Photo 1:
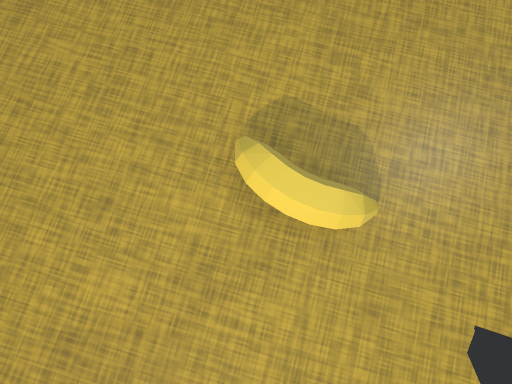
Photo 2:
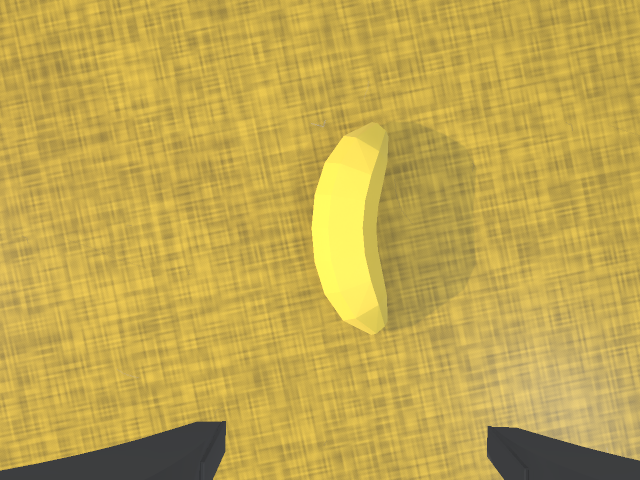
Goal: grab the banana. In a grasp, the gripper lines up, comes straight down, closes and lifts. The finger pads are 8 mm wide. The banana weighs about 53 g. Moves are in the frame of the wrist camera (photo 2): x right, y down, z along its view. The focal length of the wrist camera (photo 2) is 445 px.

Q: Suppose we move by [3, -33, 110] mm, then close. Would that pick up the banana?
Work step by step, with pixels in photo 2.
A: Open fingertips: [277, 276] and [412, 278]
Their height above the table: 10 mm
Way in: clear.
The fingers overlap it by 17 mm from their tips.
Width at the pads: 33 mm
Once gripped, the pads press on it about 10° from head-on.
Weight: about 53 g
Center of mass: [352, 228], 26 mm horizontally from the middle of where it's gripped
The pads can hold that.
Answer: Yes
